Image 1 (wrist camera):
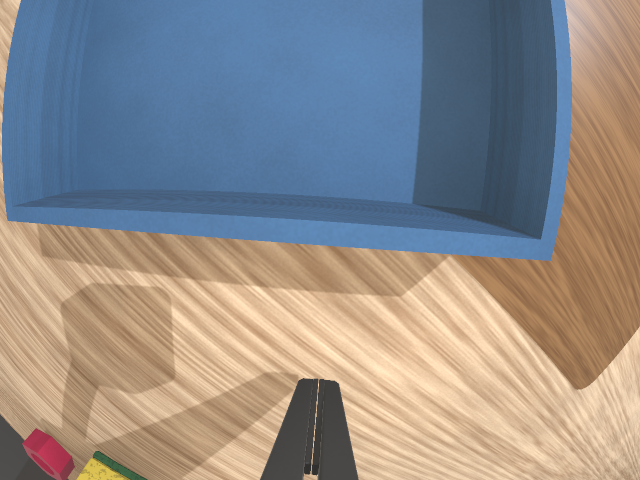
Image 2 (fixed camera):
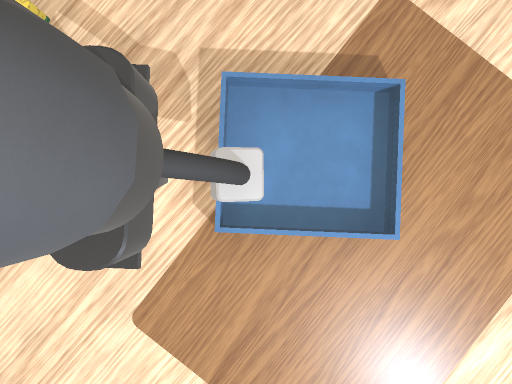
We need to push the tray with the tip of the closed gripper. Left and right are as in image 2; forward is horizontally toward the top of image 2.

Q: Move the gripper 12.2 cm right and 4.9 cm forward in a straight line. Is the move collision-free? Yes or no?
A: No
